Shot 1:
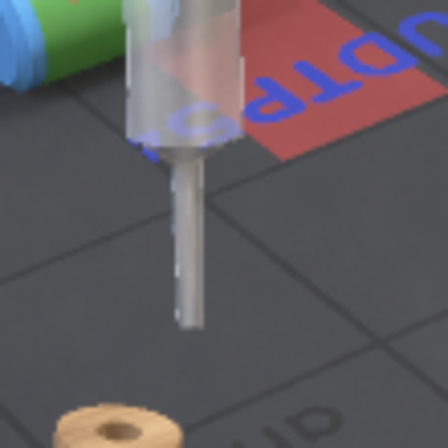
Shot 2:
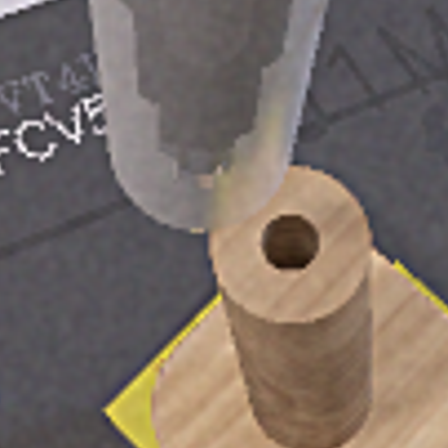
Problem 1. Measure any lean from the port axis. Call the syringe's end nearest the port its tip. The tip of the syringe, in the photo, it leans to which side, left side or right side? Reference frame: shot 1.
right
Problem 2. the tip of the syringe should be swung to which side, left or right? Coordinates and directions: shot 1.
left
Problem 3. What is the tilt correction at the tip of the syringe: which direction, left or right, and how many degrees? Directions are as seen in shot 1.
Left, 6°
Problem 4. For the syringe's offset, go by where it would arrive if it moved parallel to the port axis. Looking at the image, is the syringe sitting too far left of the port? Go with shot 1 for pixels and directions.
No
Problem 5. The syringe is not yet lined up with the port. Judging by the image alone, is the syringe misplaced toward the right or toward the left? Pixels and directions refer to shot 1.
Toward the right
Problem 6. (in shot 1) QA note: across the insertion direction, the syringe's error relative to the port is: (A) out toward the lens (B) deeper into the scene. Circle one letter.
B
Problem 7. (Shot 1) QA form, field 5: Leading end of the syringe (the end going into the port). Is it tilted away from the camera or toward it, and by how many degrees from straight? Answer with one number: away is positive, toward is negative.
-6°
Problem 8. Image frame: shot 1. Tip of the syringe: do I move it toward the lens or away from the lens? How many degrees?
Away from the lens, 6°
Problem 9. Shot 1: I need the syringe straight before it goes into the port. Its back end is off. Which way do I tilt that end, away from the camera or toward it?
Toward the camera.
